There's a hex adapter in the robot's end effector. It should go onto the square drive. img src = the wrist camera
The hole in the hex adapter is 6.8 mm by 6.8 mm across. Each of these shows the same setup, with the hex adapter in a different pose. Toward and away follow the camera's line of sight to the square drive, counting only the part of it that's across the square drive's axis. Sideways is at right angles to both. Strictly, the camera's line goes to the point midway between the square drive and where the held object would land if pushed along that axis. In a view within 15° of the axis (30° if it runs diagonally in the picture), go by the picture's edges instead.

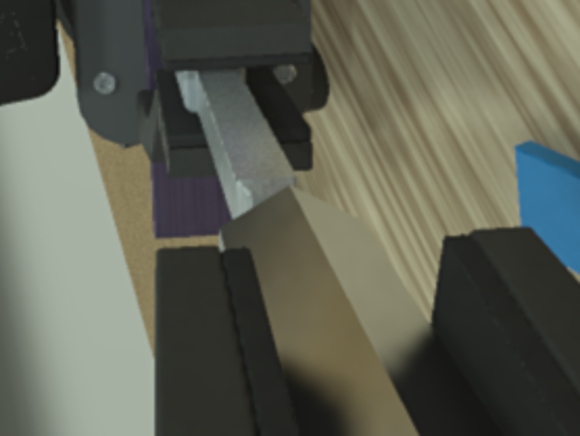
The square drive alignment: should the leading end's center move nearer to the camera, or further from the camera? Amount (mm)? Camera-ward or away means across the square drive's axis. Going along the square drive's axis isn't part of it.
0.0 mm
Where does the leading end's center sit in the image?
[290, 259]

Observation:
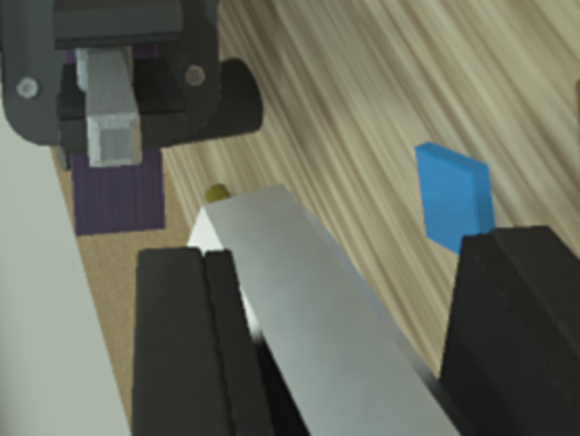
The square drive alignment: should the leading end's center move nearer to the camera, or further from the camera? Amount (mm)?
5.2 mm nearer
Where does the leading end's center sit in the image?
[252, 253]

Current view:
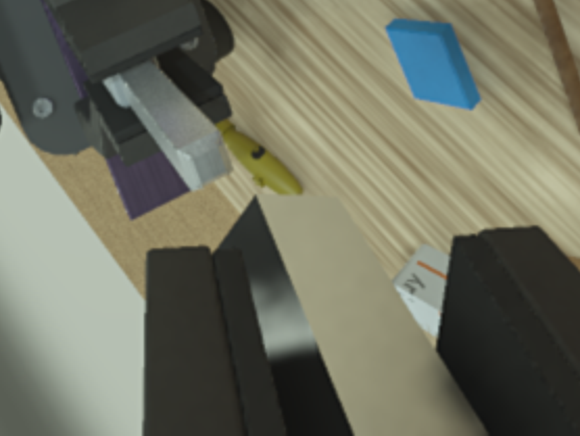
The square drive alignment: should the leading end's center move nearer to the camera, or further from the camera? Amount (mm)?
4.4 mm further
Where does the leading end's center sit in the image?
[289, 259]

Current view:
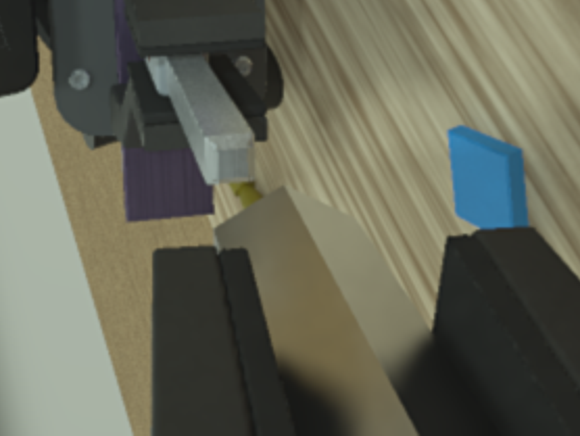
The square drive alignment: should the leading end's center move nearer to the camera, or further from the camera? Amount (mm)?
2.0 mm further
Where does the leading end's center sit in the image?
[284, 259]

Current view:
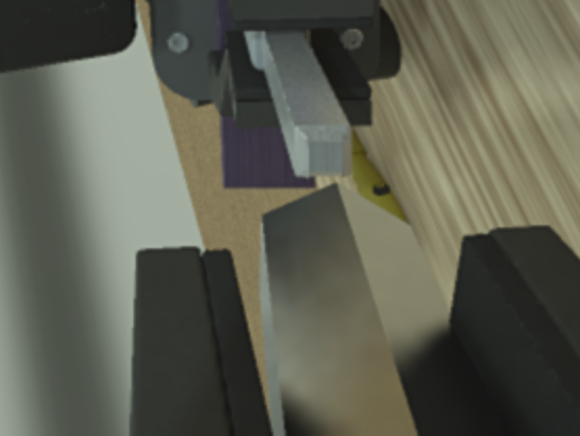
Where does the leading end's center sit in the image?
[332, 255]
